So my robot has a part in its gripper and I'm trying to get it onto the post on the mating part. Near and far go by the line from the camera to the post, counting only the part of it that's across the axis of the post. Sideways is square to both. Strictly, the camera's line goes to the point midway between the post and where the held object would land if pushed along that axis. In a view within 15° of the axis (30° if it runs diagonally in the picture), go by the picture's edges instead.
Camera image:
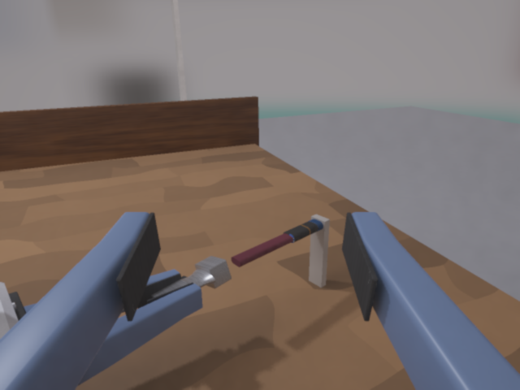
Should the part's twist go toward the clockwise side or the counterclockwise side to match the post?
clockwise
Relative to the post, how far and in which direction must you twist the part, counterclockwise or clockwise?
Twist it 16° clockwise.
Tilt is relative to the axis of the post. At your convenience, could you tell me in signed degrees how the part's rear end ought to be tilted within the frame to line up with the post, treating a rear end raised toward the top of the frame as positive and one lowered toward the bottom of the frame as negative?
+4°
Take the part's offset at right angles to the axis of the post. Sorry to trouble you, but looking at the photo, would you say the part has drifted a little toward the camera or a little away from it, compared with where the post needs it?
away
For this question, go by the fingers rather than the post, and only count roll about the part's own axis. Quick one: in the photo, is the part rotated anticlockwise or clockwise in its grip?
It's rotated anticlockwise in its grip.
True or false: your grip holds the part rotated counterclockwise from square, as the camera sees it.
True
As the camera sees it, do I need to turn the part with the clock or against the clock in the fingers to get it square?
with
